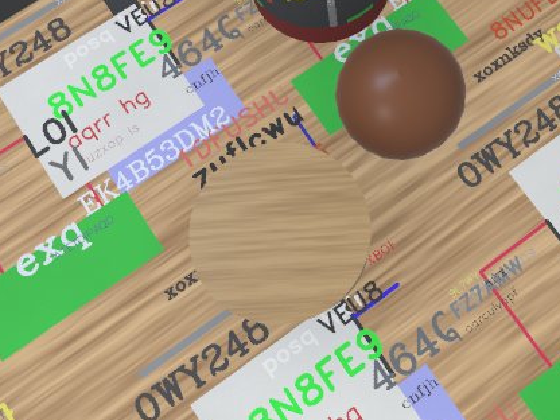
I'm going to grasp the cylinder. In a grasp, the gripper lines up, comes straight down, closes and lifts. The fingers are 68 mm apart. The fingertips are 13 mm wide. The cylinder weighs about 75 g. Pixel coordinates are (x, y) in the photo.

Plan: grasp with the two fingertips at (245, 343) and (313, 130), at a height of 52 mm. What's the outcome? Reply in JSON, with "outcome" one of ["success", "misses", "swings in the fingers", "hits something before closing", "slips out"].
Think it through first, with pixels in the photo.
Way in: clear.
Between the pads: nothing. They close 4 mm short of it.
Answer: {"outcome": "misses"}
